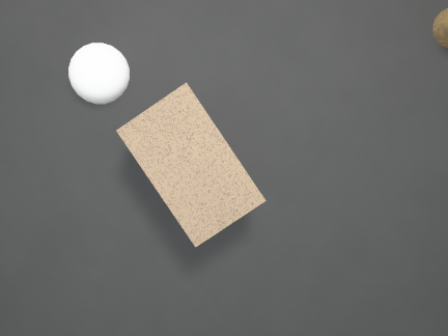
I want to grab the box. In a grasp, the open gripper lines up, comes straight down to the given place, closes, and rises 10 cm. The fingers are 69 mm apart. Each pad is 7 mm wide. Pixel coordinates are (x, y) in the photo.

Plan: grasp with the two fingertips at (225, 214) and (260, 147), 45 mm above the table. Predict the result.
A finger hits the box on the way in.
